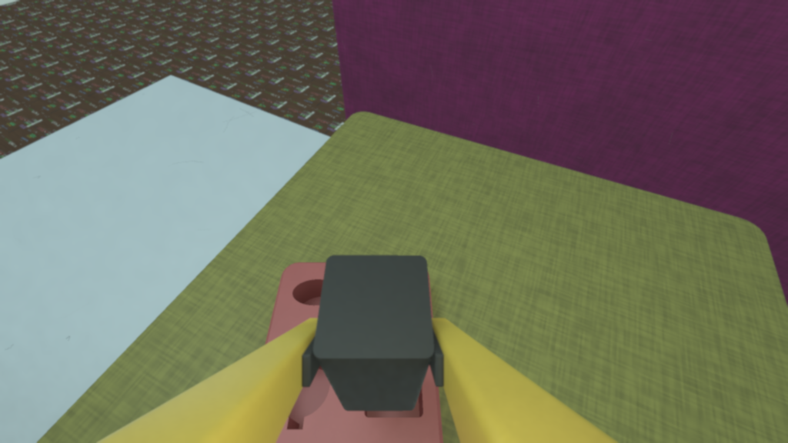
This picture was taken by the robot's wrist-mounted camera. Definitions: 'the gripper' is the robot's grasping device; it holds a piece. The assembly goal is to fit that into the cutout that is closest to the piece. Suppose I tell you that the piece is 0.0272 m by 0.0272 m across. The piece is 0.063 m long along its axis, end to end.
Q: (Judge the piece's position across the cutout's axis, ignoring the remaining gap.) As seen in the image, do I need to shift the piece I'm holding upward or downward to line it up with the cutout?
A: upward
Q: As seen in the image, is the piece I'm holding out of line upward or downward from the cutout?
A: downward
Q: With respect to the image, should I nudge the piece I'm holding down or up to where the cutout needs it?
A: up
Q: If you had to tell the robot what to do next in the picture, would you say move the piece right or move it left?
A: I'd say move it right.
